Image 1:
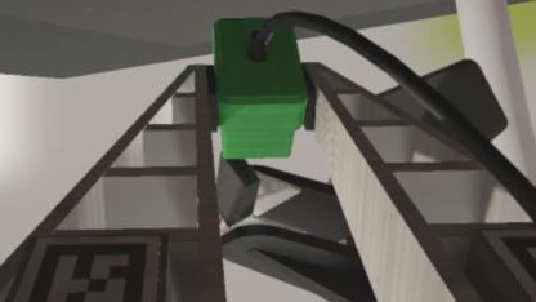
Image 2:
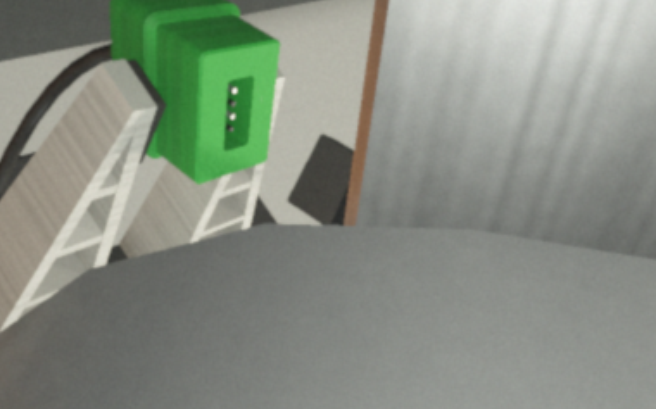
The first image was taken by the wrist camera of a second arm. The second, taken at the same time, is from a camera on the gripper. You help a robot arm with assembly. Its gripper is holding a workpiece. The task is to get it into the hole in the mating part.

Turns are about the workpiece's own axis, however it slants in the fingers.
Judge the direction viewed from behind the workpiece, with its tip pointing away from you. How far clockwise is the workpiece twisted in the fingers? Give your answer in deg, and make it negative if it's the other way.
30
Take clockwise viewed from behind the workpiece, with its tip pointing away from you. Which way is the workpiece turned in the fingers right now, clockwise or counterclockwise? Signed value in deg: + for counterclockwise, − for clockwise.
-30
